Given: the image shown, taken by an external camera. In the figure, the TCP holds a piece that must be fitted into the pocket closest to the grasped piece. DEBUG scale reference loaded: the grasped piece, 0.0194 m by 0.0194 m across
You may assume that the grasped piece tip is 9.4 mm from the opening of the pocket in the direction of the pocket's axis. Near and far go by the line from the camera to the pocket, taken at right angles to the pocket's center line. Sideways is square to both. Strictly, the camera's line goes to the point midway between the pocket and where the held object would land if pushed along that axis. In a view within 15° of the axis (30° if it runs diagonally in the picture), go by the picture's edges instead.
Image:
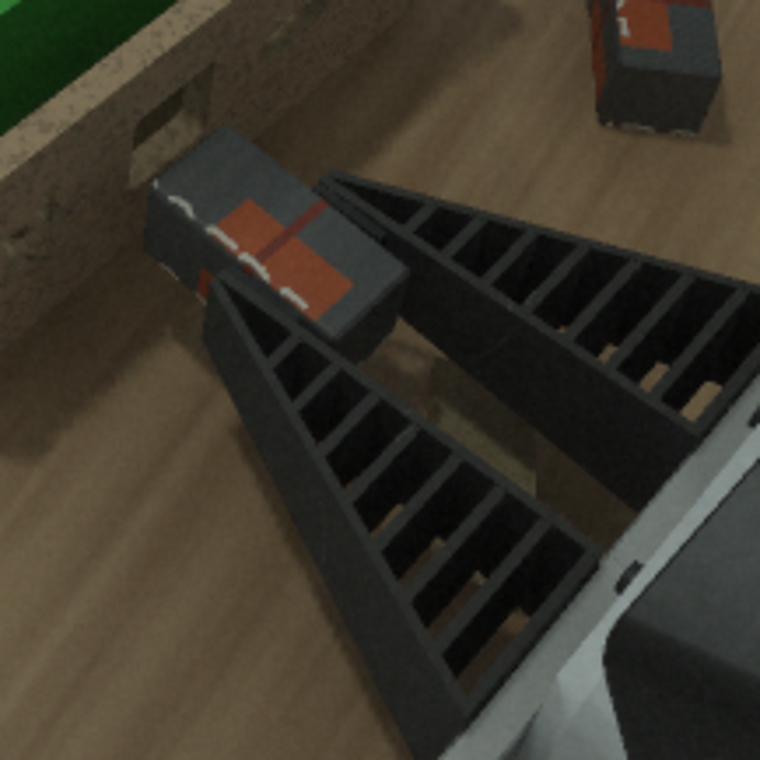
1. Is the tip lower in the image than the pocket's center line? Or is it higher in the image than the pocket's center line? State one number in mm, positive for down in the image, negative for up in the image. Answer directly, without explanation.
6
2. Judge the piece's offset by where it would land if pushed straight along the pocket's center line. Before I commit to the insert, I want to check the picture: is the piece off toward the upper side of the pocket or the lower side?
It's off toward the lower side in the picture.
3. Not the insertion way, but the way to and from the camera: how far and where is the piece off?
4 mm too close to the camera
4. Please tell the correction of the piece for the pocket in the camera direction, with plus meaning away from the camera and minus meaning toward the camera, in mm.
+4 mm
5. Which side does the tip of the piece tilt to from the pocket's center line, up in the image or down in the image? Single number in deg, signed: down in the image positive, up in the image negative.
-1
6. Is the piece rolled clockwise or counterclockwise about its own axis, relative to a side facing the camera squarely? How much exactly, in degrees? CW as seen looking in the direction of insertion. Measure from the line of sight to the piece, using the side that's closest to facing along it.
29° clockwise
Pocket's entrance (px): (171, 127)
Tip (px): (183, 184)
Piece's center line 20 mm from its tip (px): (272, 259)
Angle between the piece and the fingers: 2°
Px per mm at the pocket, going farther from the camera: 2.2
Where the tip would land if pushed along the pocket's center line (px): (142, 151)
